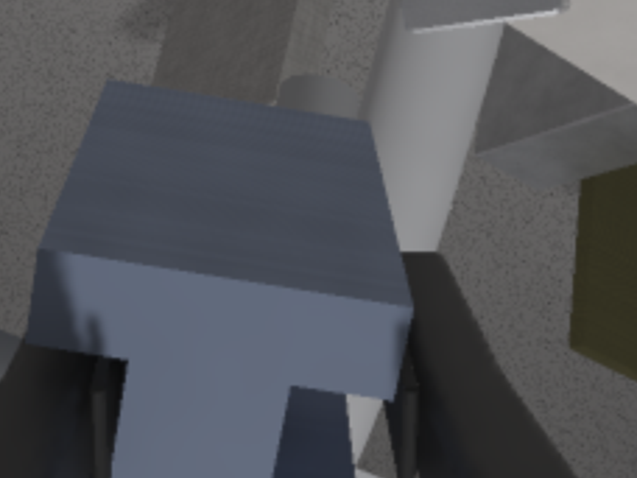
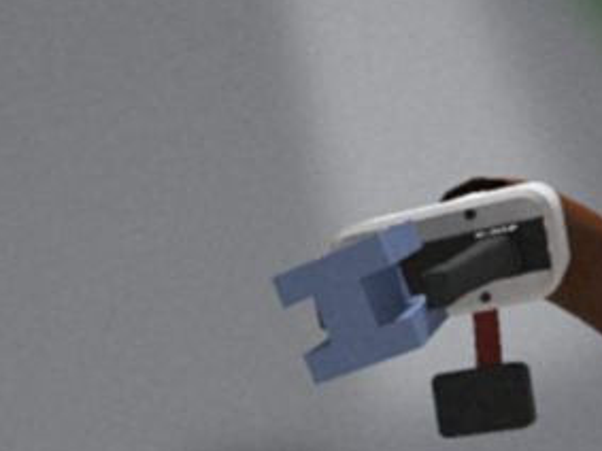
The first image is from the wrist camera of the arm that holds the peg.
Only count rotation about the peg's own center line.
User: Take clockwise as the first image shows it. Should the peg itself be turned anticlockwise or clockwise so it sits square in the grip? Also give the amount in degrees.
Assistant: 10° anticlockwise
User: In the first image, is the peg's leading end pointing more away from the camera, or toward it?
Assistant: away
